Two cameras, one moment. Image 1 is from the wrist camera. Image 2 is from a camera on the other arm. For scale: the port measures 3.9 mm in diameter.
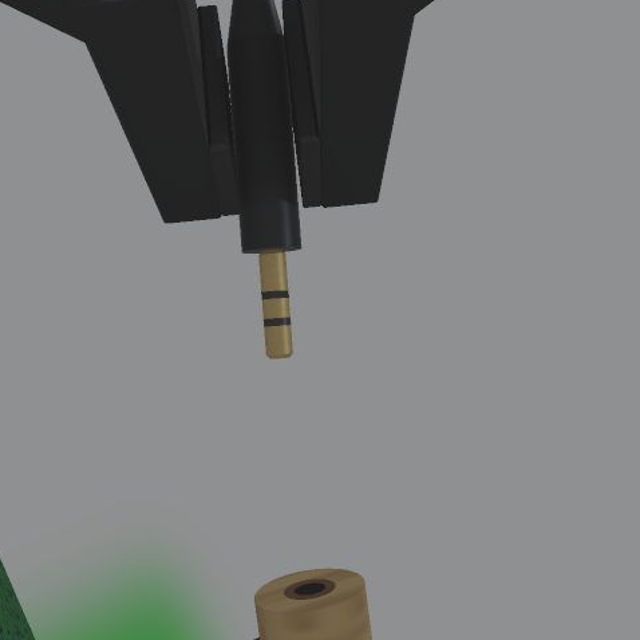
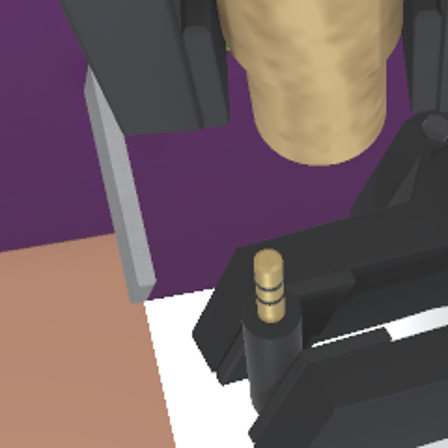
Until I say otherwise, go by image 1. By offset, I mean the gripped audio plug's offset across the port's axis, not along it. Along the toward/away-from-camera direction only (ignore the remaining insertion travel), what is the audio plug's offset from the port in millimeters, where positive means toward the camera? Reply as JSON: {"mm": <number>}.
{"mm": -8.6}
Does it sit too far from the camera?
Yes.
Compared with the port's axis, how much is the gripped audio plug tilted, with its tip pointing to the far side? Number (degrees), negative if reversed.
-5
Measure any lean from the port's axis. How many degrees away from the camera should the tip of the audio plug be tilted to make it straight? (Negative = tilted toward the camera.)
5°
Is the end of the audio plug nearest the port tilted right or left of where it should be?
left
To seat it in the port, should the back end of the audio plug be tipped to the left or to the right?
left
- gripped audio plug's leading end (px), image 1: [279, 358]
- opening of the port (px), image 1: [309, 589]
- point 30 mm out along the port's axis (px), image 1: [277, 347]
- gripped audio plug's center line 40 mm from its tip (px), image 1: [256, 51]
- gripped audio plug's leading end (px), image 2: [267, 258]
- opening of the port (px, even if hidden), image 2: [320, 107]
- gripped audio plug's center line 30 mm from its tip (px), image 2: [275, 365]
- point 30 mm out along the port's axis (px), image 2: [331, 235]
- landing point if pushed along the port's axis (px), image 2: [245, 143]
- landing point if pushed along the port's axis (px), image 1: [307, 565]
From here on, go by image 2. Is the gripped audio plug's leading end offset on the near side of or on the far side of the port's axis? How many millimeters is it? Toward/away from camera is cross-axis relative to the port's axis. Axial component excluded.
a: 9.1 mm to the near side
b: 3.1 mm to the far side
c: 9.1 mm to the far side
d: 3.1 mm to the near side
d
